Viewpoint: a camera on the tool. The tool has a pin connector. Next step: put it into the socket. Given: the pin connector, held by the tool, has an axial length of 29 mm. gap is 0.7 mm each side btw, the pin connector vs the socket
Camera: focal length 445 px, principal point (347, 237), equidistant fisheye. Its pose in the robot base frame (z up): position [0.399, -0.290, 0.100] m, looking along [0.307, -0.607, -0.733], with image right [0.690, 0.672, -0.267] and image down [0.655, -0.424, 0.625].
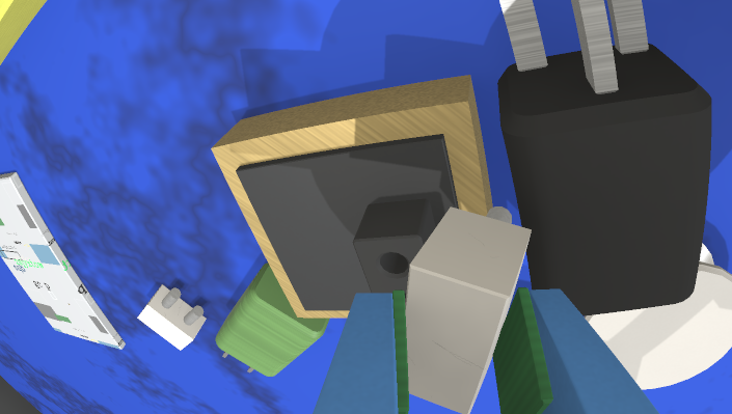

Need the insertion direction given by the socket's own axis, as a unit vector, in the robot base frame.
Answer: [0.00, 0.00, -1.00]

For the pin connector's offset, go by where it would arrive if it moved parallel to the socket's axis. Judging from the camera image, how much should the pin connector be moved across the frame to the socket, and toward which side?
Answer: 17.5 mm toward the left

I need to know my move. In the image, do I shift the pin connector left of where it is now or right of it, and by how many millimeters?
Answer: Left of it, 17.5 mm

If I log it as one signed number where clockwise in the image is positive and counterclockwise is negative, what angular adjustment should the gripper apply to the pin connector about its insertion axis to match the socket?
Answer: -16°

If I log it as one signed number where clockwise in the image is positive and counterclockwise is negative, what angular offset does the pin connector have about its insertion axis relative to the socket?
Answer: 16°

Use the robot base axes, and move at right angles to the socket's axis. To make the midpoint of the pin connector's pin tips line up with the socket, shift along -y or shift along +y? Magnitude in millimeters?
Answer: 24.1 mm -y

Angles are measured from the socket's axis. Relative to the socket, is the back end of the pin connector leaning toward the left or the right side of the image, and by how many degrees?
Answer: Toward the left side, 13 degrees

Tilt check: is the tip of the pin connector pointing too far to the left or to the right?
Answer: right

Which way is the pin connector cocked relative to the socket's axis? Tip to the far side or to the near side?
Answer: far side

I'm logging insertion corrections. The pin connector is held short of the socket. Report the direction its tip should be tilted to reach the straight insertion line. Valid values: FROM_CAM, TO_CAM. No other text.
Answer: TO_CAM

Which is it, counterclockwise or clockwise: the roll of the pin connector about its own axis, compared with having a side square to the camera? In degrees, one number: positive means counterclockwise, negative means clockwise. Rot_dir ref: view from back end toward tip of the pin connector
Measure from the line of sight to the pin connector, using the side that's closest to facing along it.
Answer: 9

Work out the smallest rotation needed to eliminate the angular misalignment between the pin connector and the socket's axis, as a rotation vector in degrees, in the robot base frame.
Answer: [-5, 14, 0]

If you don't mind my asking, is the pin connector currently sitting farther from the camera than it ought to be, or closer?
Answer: closer

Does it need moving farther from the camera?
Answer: Yes.

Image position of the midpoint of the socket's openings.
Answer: (399, 285)

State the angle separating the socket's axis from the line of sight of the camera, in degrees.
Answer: 47

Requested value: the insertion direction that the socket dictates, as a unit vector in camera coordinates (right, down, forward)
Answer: [0.27, -0.63, 0.73]

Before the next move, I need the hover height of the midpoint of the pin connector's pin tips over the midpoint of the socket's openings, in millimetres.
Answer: 1.5

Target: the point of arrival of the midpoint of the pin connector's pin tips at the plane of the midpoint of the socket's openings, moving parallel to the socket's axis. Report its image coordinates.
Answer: (493, 240)
